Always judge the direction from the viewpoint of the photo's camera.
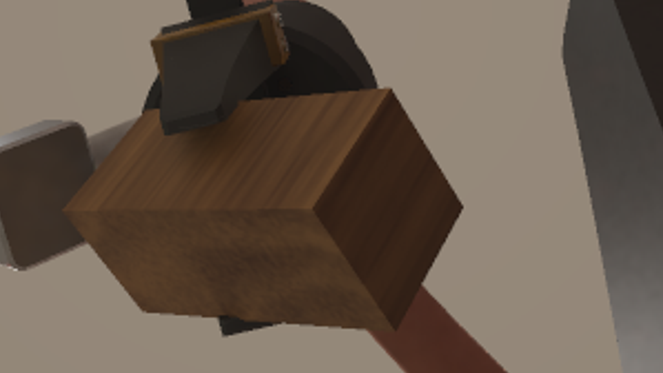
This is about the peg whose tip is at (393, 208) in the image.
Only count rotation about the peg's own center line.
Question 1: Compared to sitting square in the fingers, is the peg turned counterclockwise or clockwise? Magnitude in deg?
23 deg counterclockwise
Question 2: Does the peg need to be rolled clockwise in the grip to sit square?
Yes
